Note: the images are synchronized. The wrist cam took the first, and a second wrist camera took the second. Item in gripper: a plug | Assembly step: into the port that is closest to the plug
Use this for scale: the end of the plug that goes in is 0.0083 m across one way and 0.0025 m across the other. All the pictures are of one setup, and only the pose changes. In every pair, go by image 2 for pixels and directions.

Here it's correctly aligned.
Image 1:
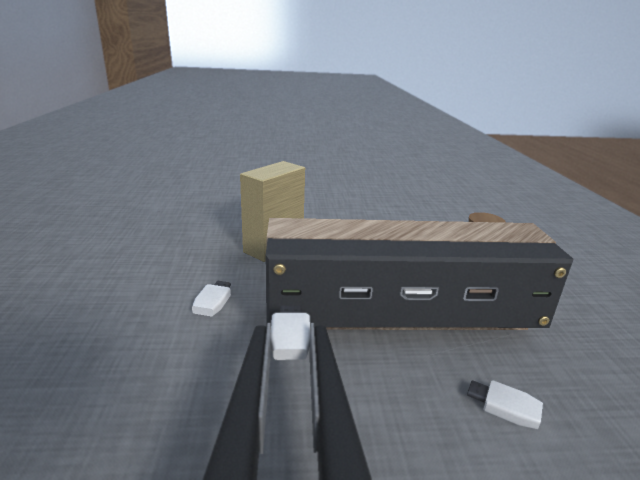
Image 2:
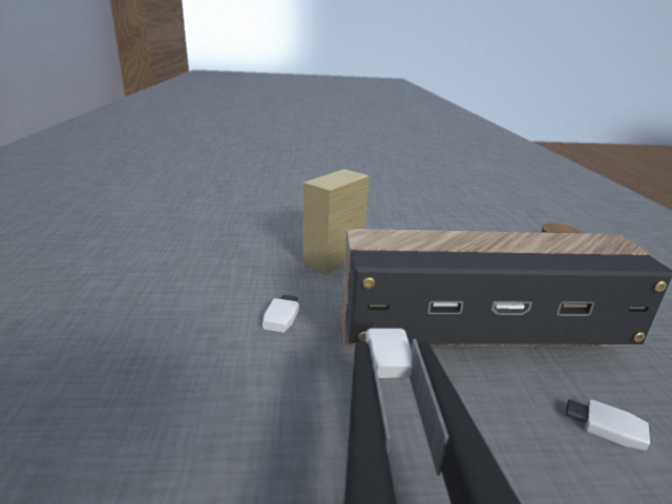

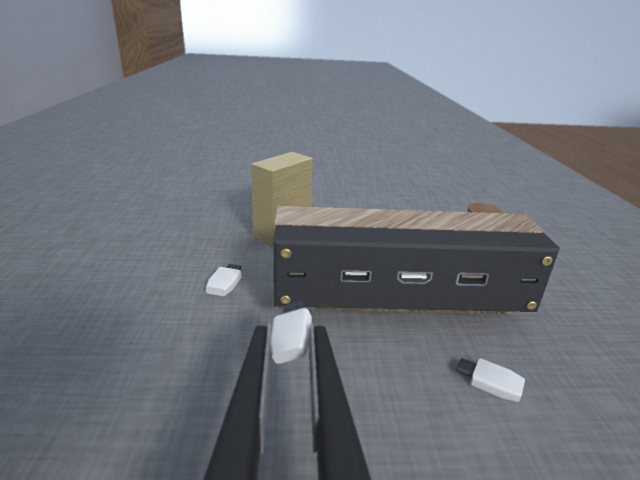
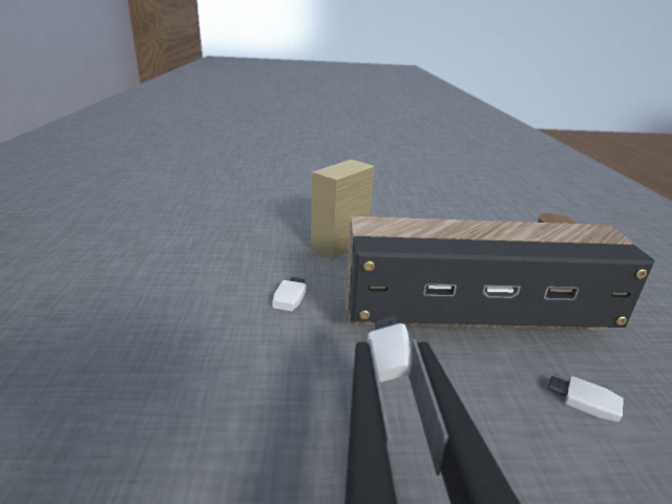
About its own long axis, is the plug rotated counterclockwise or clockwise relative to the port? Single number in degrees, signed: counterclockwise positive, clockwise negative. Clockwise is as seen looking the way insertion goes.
24

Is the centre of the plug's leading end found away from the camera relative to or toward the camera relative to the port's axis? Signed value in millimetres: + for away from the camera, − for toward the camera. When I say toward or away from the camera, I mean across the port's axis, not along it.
-3.8

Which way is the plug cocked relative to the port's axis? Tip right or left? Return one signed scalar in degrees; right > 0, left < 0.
2

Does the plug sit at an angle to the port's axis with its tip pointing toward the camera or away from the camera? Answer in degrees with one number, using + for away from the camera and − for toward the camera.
-2
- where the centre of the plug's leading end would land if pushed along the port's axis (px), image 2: (377, 280)

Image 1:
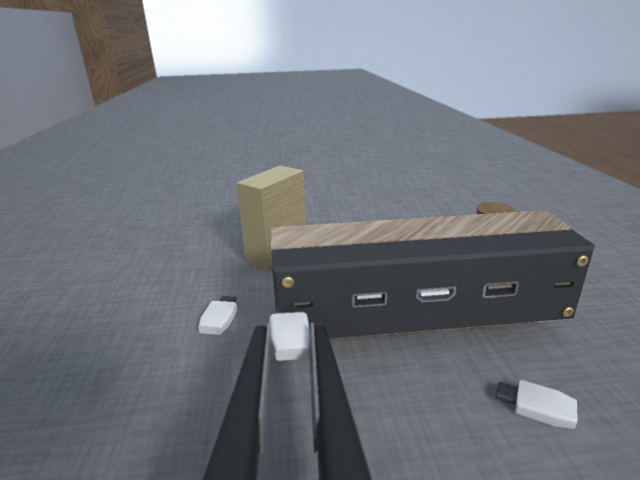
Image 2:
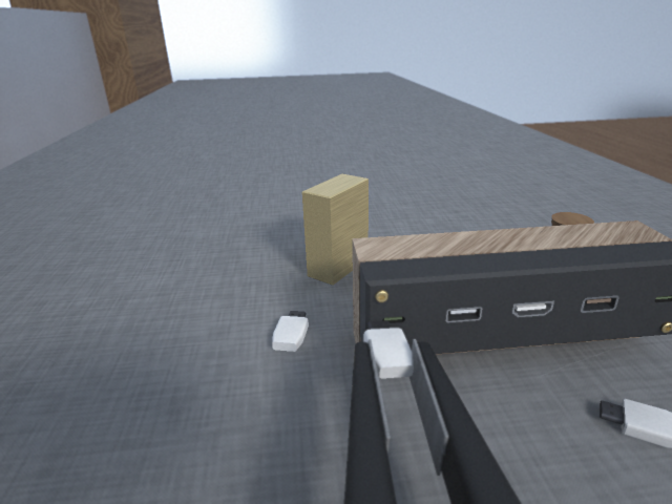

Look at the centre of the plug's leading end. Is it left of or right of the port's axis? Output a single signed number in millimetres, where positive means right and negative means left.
-5.8

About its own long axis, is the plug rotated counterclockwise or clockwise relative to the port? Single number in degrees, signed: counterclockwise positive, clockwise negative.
-4

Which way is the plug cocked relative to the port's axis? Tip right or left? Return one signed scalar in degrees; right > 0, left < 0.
-3
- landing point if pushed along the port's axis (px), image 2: (378, 322)

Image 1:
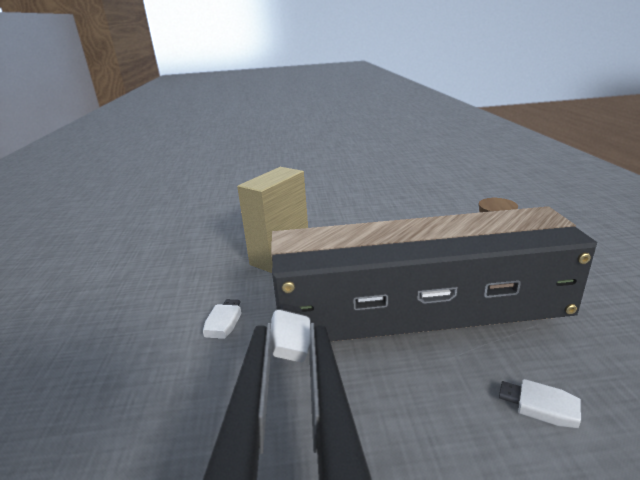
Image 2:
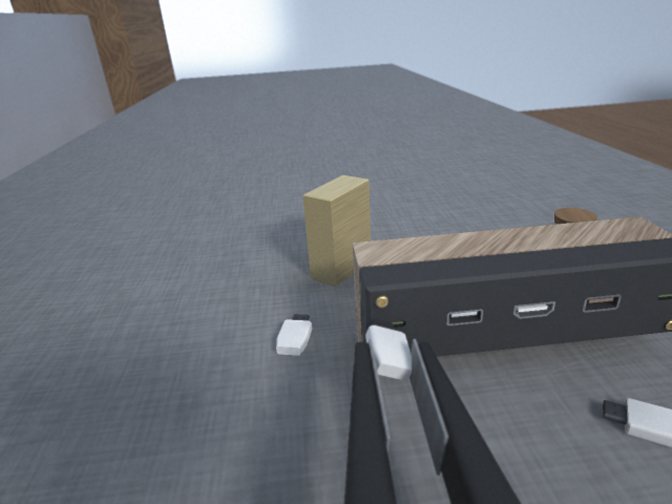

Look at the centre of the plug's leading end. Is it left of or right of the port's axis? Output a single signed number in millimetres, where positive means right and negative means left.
-4.2

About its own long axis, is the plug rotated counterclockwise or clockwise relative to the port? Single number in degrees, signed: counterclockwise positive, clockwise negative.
-22

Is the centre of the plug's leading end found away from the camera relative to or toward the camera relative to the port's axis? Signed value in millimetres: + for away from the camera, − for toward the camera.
-2.6

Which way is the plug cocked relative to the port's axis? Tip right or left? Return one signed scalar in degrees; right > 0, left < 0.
2

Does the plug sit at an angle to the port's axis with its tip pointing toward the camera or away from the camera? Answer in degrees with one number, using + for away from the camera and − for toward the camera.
1
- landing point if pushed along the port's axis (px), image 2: (382, 322)

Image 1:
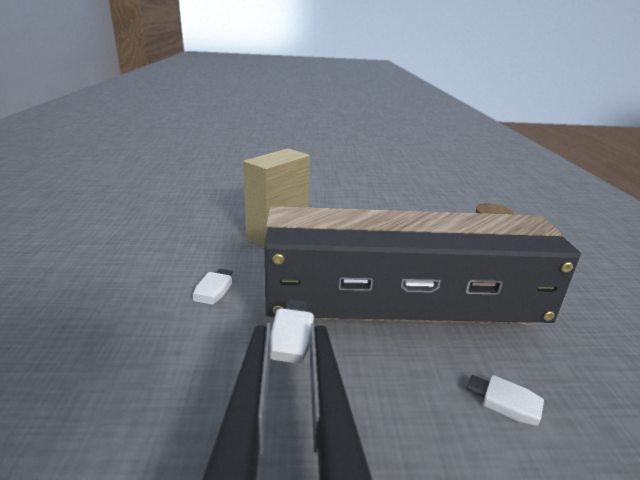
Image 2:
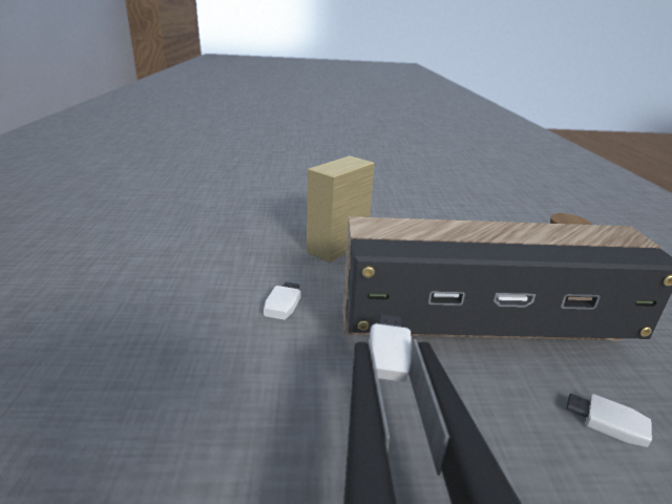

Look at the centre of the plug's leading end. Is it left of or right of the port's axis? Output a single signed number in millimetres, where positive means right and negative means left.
2.9

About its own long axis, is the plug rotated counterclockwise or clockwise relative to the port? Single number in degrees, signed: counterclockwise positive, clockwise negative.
-3

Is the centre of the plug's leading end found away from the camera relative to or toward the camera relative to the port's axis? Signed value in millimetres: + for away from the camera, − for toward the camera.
2.3

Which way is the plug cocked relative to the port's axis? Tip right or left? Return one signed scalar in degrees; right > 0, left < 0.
8

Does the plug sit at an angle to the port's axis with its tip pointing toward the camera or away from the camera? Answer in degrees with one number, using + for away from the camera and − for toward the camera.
-5
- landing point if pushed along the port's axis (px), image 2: (386, 300)

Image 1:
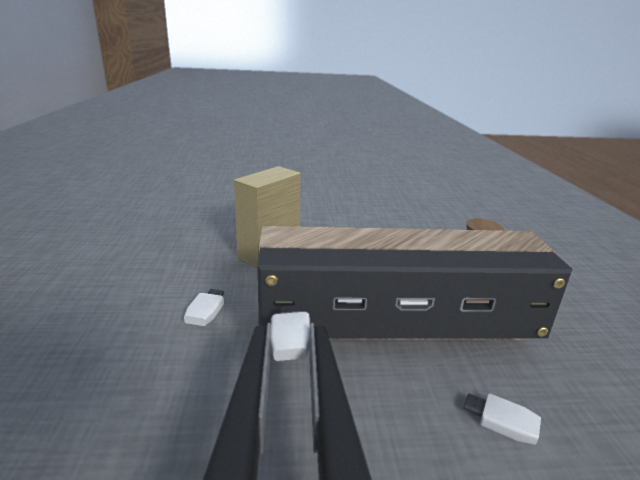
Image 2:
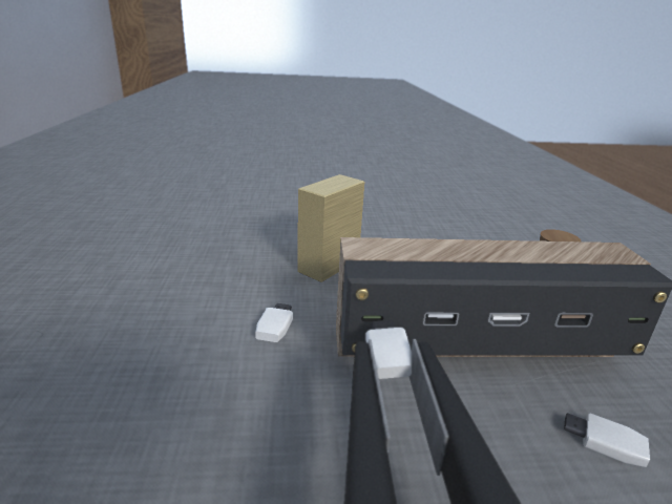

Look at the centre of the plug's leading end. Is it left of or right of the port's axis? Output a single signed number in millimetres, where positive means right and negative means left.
3.3

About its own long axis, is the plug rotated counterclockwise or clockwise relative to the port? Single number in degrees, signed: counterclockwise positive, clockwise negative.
6

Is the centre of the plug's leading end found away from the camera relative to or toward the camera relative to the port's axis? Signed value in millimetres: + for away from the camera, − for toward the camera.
-1.2

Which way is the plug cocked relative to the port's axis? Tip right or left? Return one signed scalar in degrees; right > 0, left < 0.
0

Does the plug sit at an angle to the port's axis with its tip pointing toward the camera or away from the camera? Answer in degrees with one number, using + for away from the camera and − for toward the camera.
0
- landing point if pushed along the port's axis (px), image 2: (380, 314)
